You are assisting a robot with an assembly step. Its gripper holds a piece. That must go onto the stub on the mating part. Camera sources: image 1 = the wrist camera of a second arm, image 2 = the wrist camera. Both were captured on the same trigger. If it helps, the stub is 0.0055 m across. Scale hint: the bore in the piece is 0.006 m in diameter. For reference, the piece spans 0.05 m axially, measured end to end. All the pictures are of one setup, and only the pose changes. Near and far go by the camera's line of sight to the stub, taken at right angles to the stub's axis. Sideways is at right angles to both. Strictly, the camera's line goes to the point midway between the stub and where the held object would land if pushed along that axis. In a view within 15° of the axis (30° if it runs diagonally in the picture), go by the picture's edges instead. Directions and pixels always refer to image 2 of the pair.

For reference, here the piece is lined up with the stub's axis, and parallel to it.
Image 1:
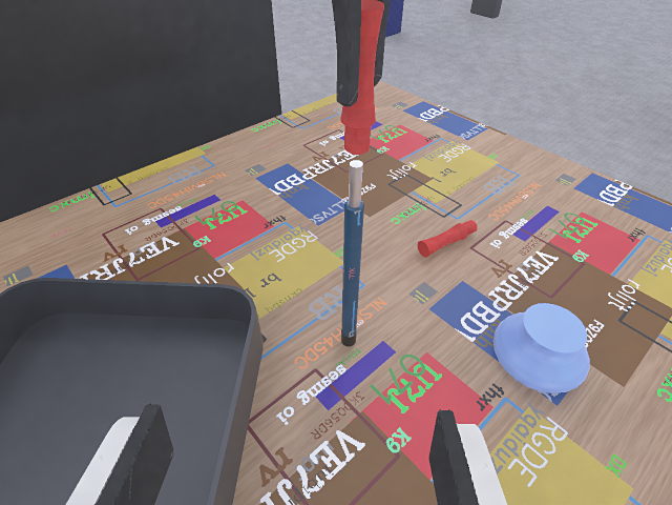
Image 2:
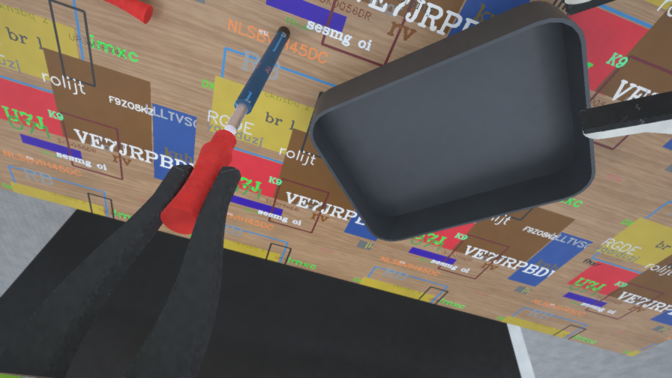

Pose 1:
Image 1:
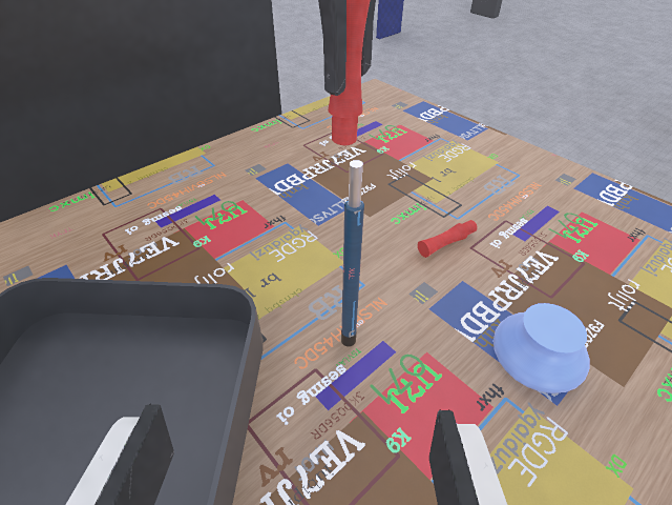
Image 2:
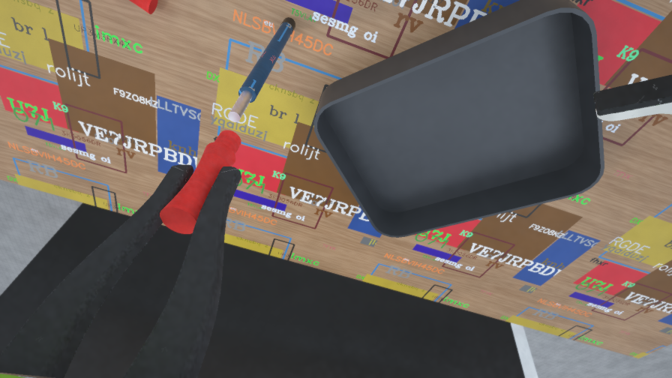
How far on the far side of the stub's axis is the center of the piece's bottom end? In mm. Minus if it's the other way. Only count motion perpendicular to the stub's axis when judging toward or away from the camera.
5
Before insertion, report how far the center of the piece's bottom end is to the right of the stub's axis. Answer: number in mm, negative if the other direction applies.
3
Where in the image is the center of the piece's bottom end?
[230, 139]
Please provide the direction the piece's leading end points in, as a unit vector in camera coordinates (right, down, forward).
[0.14, -0.66, 0.74]

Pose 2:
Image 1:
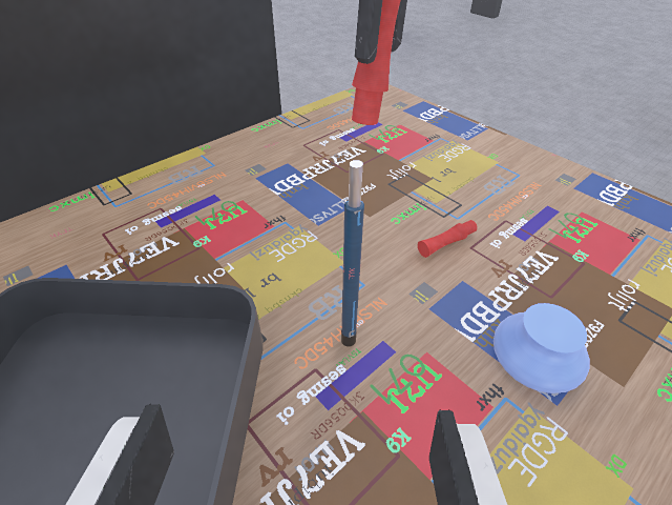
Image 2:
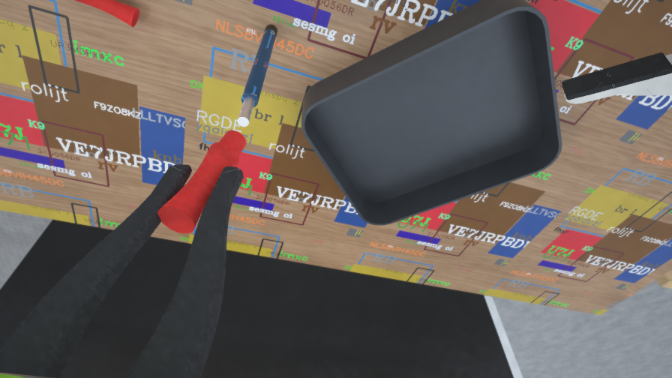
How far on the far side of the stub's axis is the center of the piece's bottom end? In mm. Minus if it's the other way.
-3
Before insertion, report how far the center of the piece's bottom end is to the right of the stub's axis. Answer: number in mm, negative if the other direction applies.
-1
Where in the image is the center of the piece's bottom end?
[235, 139]
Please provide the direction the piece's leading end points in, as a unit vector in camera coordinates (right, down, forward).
[0.21, -0.65, 0.73]

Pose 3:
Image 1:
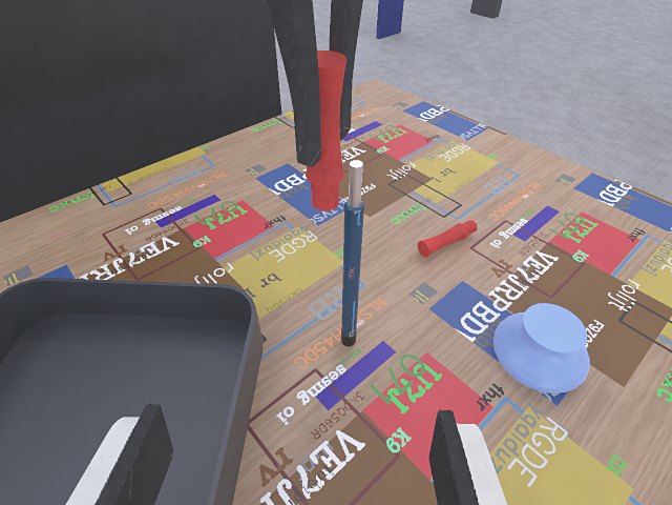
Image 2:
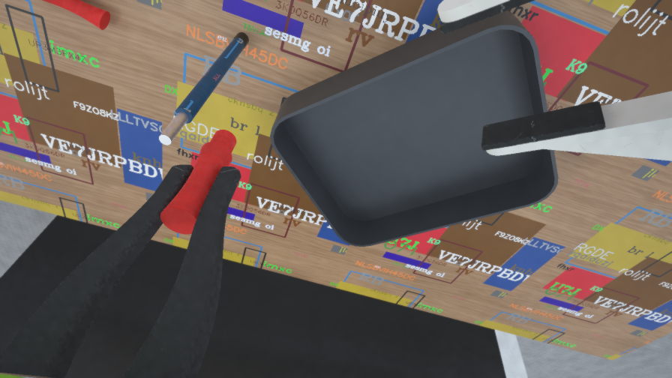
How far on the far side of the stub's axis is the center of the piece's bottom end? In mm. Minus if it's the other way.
-20
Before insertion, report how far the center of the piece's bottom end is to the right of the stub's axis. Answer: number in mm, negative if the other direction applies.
21
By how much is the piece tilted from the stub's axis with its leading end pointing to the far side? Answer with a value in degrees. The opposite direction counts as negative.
0
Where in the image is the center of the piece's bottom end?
[225, 138]
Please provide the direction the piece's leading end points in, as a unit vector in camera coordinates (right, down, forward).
[0.09, -0.67, 0.74]

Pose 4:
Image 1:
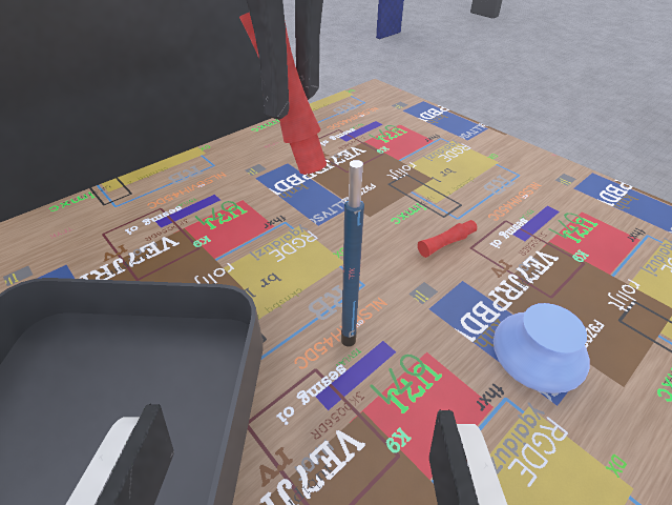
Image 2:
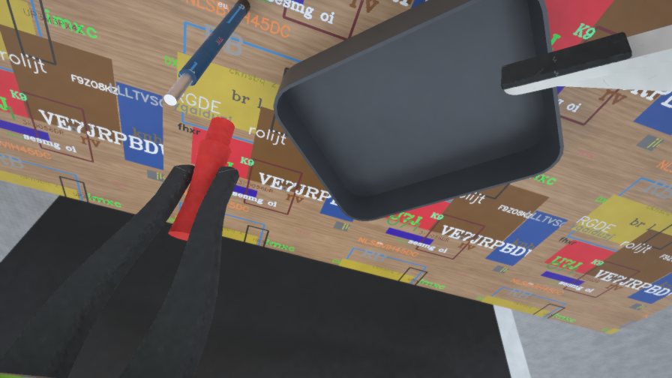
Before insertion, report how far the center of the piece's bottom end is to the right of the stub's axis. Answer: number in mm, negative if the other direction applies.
23
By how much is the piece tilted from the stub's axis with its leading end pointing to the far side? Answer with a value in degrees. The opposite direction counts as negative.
-20
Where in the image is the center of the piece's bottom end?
[223, 123]
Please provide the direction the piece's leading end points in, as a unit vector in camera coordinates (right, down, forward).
[0.14, -0.91, 0.40]

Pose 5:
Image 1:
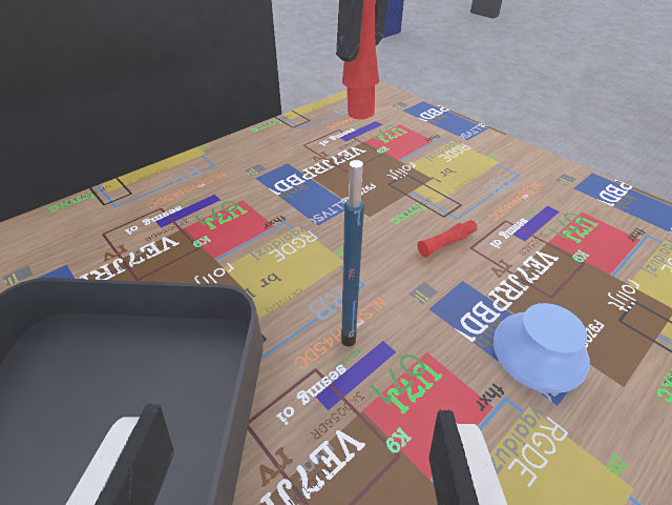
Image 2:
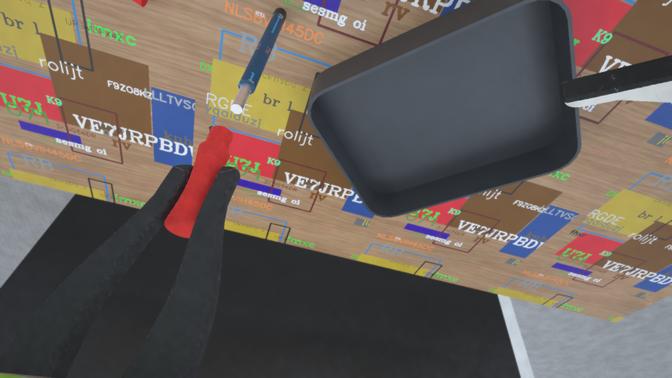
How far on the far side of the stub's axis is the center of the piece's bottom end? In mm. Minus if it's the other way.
0
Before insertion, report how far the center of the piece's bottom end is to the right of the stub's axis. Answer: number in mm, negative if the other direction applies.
-1
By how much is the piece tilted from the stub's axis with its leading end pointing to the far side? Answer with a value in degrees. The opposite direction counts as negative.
-3
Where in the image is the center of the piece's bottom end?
[221, 133]
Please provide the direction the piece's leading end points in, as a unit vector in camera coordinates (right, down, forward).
[0.06, -0.75, 0.66]
